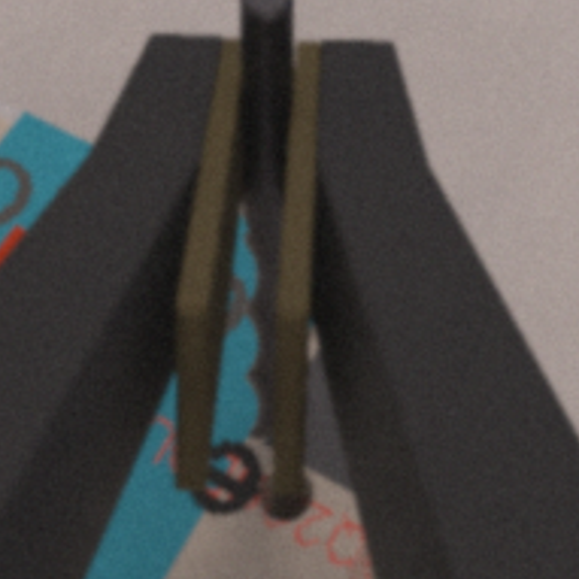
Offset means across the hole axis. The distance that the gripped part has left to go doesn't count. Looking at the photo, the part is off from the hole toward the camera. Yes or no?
No
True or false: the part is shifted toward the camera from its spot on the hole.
False
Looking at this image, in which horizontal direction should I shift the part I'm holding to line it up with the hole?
To the right.
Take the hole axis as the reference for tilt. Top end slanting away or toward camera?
away
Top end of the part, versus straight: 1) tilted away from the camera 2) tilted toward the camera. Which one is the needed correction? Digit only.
2
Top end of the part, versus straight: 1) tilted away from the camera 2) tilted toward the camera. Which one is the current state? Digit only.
1
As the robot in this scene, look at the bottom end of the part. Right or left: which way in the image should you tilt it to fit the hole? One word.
right
